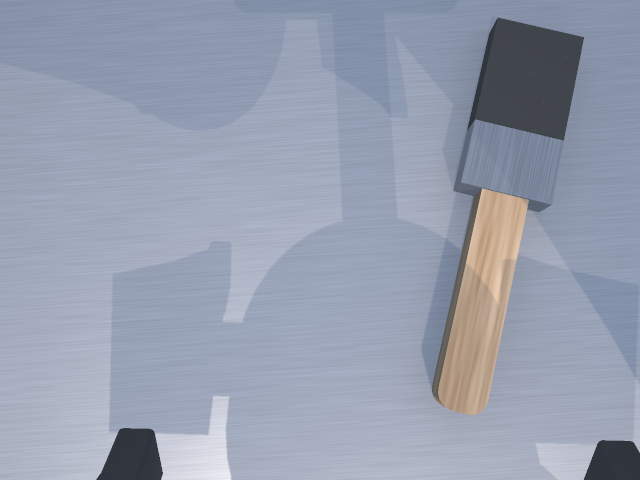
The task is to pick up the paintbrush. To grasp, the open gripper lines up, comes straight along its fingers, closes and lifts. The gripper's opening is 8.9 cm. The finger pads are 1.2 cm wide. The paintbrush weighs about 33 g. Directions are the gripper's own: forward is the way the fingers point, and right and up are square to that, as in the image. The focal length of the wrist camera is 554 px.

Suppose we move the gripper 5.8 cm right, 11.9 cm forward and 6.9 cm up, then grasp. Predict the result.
The fingers miss it, and close on air.

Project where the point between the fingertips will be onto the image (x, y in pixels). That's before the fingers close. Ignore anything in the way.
(539, 17)
